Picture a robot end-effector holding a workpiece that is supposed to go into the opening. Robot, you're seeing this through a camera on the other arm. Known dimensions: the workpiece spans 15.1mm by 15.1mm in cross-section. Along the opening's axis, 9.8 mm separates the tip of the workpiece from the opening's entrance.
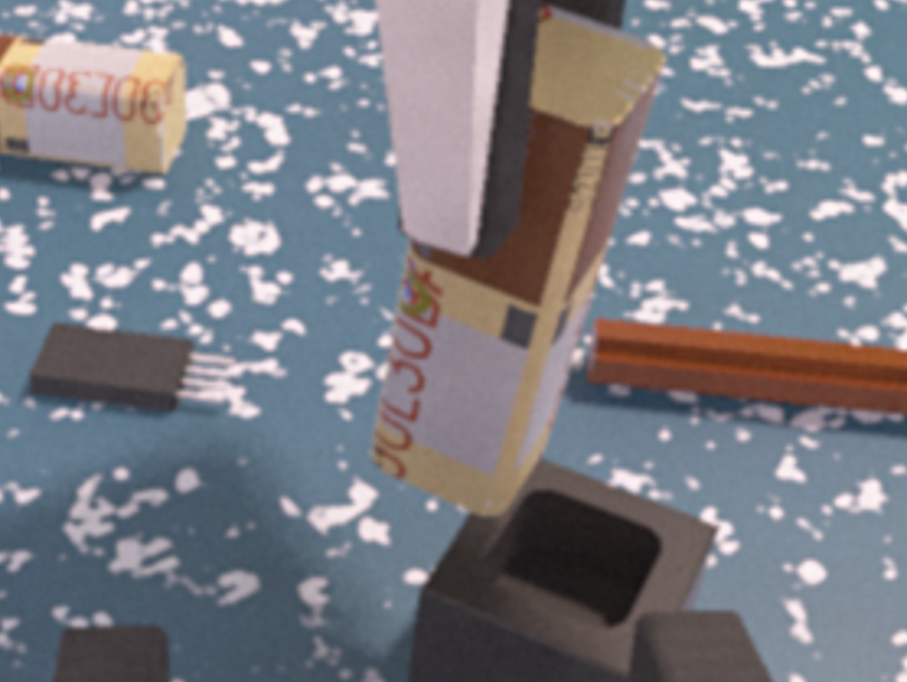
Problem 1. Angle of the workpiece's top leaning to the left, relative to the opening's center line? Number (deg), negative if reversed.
-4.2
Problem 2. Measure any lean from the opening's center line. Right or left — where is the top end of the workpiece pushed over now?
It is pushed over to the right.
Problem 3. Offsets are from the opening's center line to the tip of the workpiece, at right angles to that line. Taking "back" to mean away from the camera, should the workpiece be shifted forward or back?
forward
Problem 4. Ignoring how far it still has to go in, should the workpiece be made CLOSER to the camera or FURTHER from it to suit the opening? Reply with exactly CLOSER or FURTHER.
CLOSER
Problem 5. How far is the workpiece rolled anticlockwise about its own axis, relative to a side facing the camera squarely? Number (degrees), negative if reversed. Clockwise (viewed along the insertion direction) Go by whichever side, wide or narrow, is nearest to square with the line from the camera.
-14.8
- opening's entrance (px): (573, 555)
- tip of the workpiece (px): (459, 448)
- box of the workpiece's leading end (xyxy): [361, 378, 554, 525]
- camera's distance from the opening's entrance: 15.4 cm
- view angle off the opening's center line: 42.4°
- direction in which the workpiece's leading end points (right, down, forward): [-0.08, 0.69, 0.72]
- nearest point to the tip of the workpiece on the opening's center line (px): (589, 490)
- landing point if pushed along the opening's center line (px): (450, 512)
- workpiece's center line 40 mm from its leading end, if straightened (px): (506, 106)
